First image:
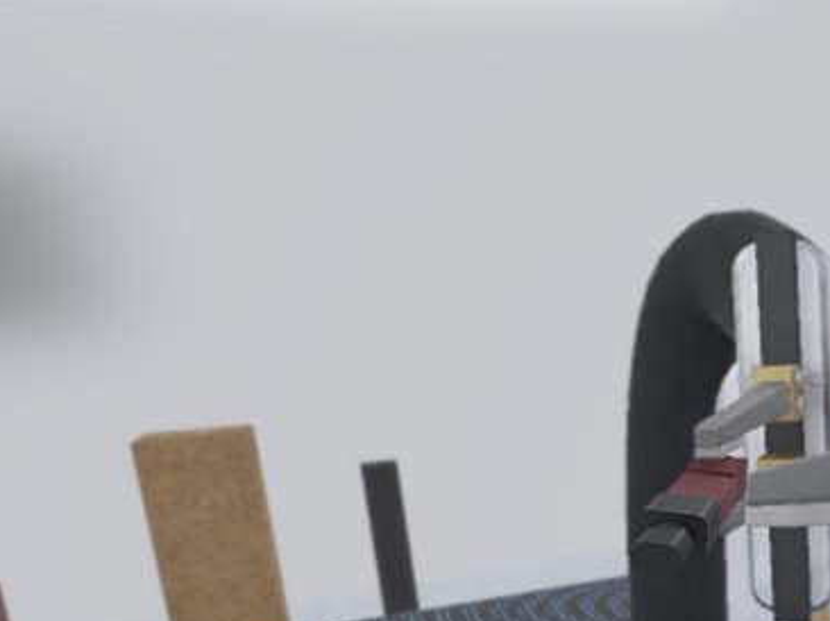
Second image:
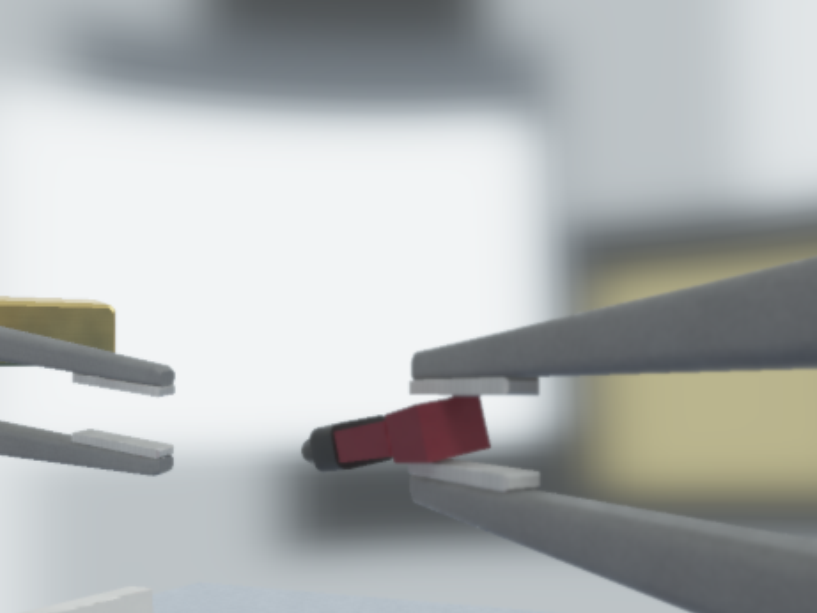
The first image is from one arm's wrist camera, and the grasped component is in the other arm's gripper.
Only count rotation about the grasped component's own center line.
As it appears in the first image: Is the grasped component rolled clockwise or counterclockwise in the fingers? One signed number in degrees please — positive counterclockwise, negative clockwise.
-8.8
